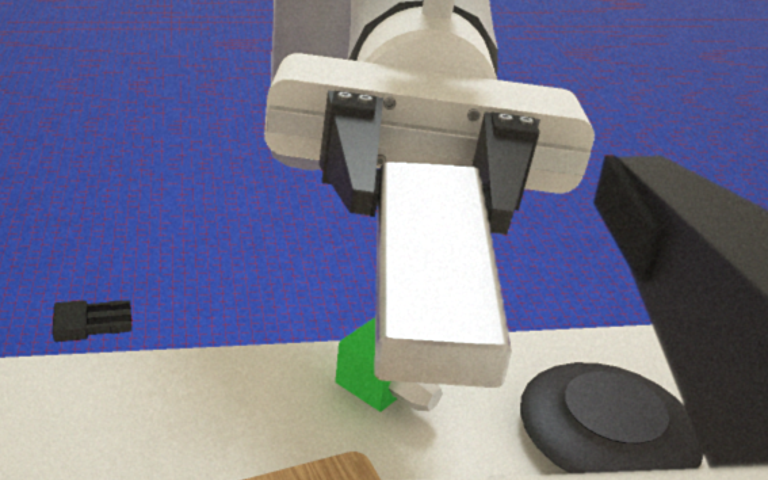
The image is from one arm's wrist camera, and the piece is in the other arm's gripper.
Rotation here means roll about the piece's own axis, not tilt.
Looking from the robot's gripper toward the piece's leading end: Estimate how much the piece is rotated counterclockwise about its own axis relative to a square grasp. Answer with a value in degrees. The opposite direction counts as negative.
-4.1

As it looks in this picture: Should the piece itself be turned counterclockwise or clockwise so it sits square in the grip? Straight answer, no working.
Clockwise

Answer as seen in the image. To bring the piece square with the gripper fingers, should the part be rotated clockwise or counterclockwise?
Clockwise
